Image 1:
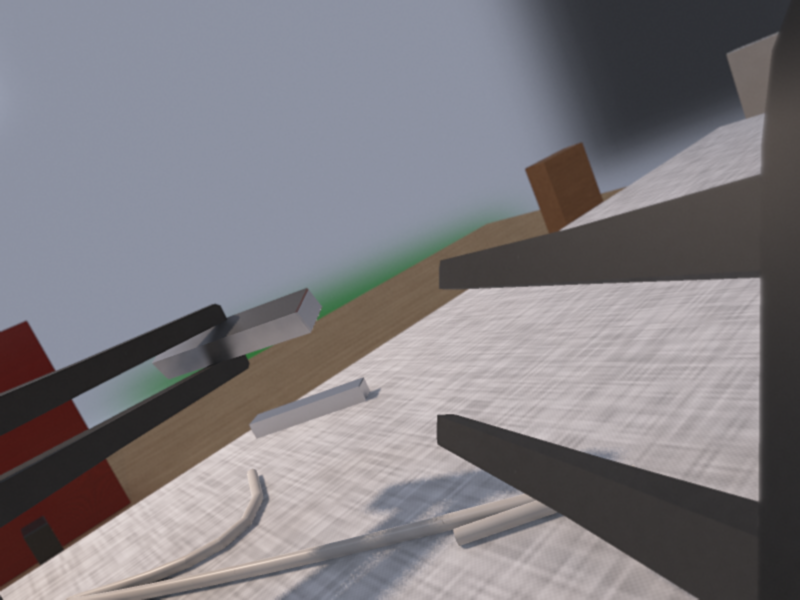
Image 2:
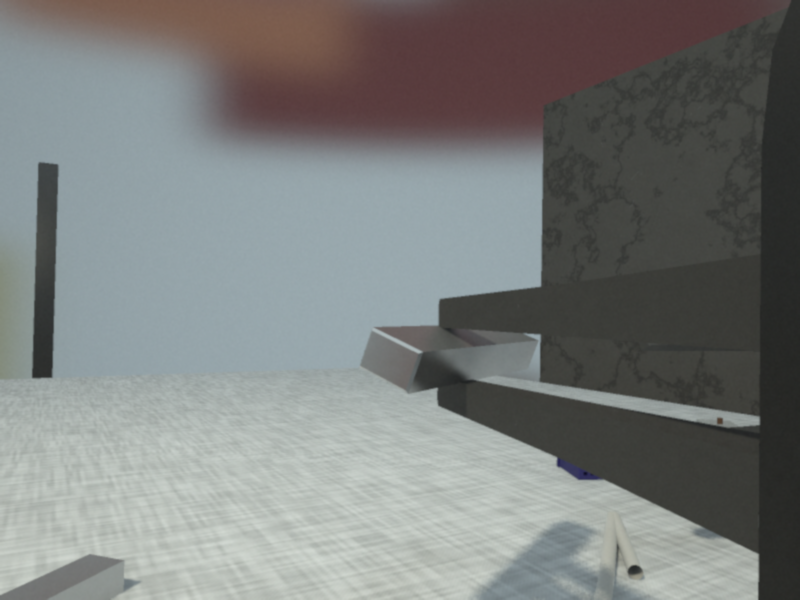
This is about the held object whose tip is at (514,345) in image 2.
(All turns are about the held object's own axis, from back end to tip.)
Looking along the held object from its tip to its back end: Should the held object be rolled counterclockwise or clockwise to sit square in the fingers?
clockwise

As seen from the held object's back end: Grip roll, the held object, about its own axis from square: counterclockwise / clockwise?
clockwise

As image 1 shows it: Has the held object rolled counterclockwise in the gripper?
yes

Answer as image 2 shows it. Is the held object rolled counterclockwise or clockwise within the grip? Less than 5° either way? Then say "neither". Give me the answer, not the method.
clockwise
